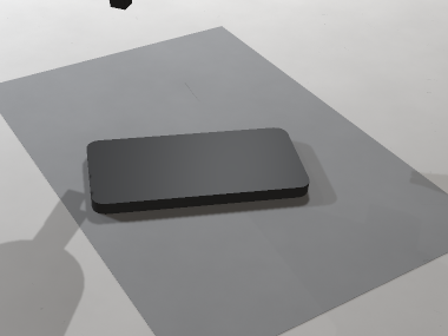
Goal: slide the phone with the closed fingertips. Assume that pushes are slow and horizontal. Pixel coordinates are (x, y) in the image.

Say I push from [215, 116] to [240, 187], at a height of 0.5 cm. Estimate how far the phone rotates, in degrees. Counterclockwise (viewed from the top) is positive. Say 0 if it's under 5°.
-42
